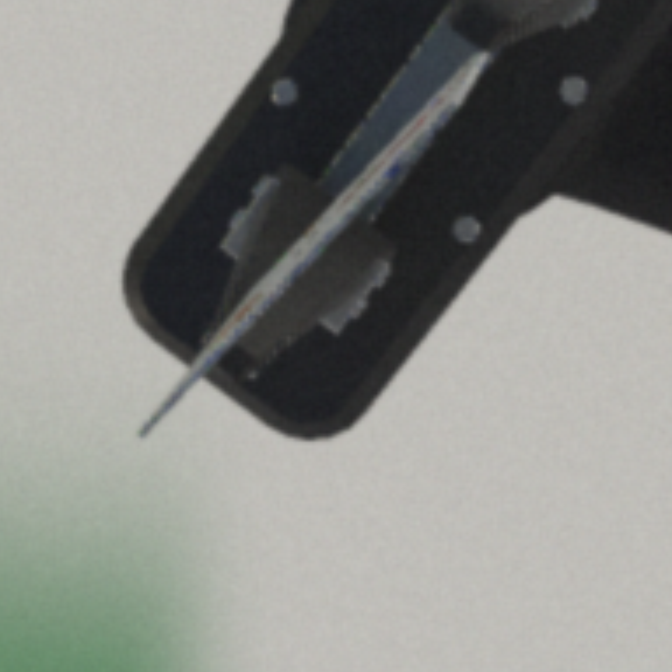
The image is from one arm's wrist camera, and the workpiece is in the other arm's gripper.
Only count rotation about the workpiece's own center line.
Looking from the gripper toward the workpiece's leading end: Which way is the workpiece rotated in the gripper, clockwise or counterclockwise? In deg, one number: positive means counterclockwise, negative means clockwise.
7
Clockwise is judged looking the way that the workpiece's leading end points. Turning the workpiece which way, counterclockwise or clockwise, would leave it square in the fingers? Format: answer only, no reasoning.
clockwise
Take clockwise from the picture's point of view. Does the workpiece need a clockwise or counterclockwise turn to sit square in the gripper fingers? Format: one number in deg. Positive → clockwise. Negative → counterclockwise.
-7
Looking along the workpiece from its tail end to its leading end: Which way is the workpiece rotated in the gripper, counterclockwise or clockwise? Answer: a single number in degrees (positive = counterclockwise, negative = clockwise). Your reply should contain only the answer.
7
